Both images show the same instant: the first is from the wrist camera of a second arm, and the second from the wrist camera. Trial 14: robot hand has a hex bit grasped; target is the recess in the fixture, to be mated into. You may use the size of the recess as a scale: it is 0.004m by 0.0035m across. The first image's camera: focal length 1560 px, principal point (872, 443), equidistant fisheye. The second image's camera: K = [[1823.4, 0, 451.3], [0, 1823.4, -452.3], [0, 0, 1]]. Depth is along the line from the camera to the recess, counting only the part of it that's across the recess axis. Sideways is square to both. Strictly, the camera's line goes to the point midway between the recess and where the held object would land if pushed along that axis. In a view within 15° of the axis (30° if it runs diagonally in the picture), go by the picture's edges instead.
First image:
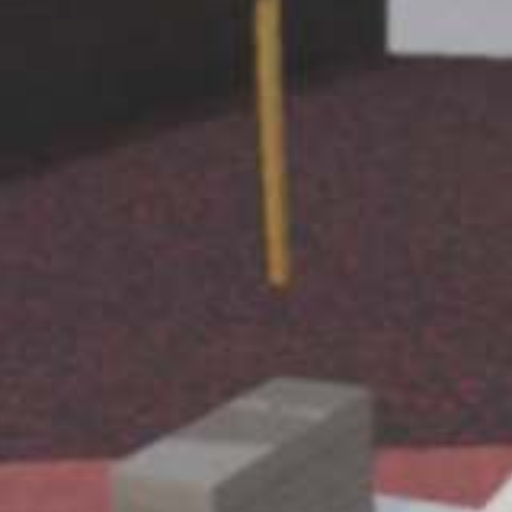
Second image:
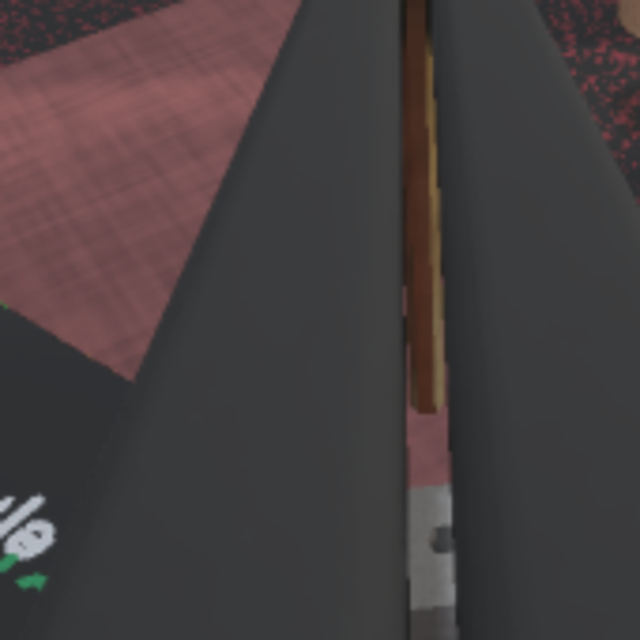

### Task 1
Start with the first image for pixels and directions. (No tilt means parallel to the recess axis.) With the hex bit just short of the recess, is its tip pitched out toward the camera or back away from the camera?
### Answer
Back away from the camera
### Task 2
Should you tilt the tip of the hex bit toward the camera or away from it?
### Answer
toward
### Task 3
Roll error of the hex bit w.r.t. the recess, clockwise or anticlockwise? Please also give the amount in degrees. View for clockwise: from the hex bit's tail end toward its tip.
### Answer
Unclear from this view: somewhere between 14.0° clockwise and 16.0° anticlockwise. I'd look again from closer, or from another side.
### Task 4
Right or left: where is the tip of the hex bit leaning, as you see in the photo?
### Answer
right
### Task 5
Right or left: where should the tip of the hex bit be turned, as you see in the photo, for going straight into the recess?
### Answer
left
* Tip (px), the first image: (278, 281)
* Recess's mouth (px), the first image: (285, 406)
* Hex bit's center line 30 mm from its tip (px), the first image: (266, 55)
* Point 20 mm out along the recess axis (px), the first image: (280, 260)
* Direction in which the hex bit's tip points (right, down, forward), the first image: [-0.06, 0.92, 0.40]
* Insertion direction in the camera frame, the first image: [-0.08, 0.95, 0.32]
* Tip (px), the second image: (426, 404)
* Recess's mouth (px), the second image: (445, 539)
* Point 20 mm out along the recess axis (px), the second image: (423, 378)
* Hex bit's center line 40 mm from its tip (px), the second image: (416, 51)
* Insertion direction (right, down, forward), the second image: [0.11, 0.95, 0.28]
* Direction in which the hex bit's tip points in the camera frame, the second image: [0.02, 0.96, 0.28]
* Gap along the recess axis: 17.2 mm
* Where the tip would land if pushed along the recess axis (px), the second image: (445, 542)
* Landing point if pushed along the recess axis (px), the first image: (282, 406)
